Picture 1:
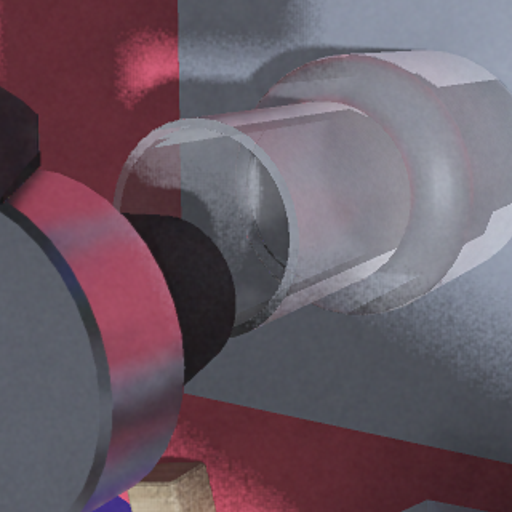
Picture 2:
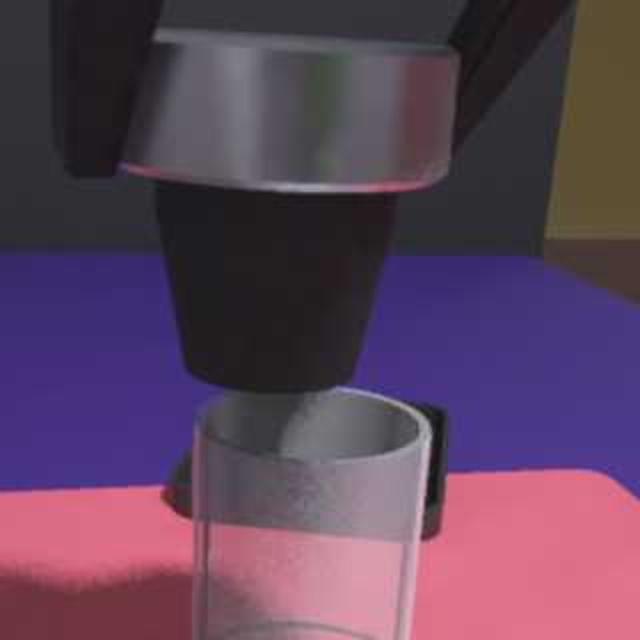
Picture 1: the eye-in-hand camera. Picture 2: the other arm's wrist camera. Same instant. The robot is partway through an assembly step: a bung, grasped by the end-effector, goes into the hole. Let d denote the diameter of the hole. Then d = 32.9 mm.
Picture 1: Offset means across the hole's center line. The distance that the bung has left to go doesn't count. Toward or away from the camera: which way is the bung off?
Away from the camera
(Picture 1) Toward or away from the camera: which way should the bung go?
Toward the camera
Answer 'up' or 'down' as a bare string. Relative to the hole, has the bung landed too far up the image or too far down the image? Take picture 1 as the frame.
down
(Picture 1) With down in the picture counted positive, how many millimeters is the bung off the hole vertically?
8 mm
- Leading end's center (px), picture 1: (169, 293)
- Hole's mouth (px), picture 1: (200, 230)
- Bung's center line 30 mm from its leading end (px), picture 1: (36, 341)
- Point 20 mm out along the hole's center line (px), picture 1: (123, 253)
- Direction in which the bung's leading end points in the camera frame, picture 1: [0.54, -0.19, 0.82]
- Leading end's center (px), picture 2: (269, 367)
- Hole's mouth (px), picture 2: (312, 420)
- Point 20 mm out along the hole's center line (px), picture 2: (320, 289)
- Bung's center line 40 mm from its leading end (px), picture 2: (280, 66)
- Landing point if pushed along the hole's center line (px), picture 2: (267, 429)
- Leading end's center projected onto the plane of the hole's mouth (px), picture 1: (202, 281)
